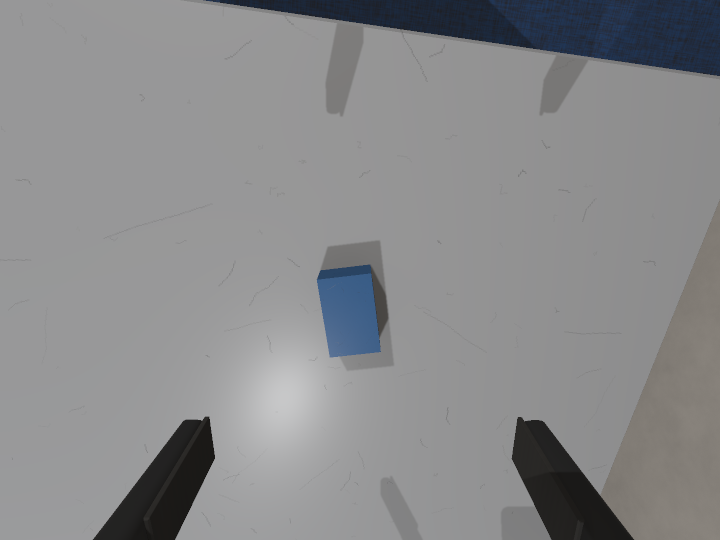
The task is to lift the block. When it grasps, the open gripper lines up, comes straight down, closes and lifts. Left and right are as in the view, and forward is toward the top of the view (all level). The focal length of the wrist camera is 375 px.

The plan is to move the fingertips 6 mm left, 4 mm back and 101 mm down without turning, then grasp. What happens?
The fingers miss it, and close on air.

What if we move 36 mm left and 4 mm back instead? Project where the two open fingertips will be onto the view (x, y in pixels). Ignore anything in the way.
(96, 447) and (392, 448)

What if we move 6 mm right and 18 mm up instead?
(207, 489) and (565, 490)

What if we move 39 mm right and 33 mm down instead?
(346, 376) and (582, 376)
